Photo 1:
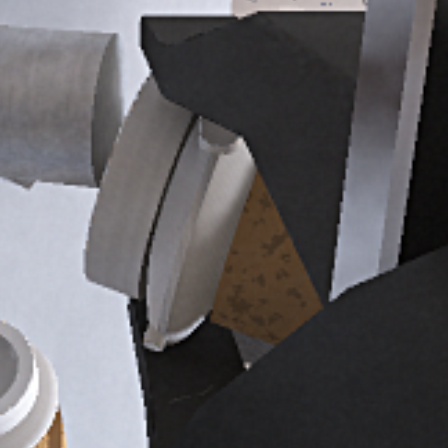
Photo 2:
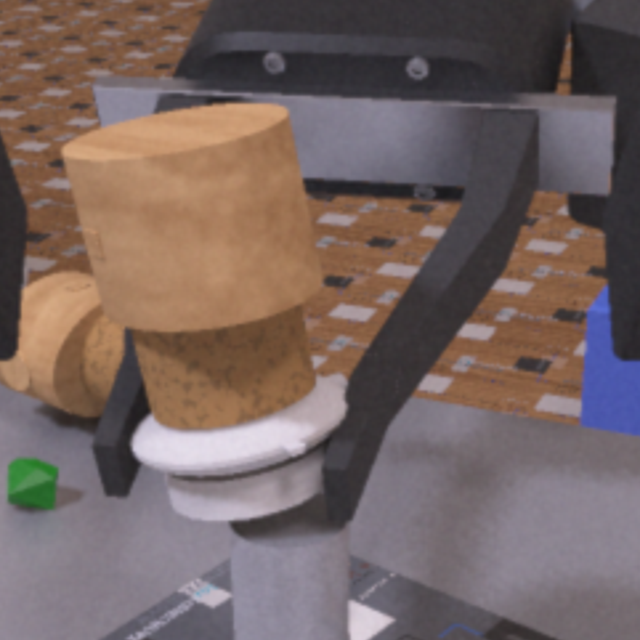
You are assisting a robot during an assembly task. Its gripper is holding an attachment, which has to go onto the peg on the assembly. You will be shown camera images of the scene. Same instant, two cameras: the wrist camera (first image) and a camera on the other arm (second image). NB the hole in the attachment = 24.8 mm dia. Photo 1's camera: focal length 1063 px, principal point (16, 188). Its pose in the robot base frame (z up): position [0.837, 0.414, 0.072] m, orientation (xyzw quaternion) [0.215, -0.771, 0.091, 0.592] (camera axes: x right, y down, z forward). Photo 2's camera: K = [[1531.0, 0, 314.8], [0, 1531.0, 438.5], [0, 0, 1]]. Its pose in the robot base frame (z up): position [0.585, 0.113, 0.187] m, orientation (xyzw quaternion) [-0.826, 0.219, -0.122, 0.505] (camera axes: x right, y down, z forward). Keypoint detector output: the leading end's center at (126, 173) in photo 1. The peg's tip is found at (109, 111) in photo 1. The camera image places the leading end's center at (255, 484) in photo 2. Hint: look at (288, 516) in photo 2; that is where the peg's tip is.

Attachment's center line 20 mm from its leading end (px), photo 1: (259, 218)
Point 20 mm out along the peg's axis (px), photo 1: (246, 124)
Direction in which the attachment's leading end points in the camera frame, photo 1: [-0.91, -0.32, 0.26]
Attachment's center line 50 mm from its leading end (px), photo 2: (197, 236)
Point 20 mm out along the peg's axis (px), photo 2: (285, 423)
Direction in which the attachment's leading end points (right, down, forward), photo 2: [0.20, 0.92, 0.35]
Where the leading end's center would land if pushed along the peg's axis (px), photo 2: (255, 501)
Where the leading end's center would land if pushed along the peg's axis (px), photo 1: (101, 171)

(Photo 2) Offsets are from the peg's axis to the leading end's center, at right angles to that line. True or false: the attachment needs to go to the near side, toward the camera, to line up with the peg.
True

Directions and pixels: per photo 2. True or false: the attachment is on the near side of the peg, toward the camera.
False

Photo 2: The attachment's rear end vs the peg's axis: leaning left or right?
Left

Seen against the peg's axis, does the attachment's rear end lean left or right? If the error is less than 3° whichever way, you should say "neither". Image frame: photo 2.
Left

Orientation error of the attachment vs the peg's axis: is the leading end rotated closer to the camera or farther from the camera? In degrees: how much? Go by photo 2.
Closer, 7.1°

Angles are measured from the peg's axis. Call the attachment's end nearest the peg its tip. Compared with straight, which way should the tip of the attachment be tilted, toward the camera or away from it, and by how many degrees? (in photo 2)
Away from the camera, 7.1°
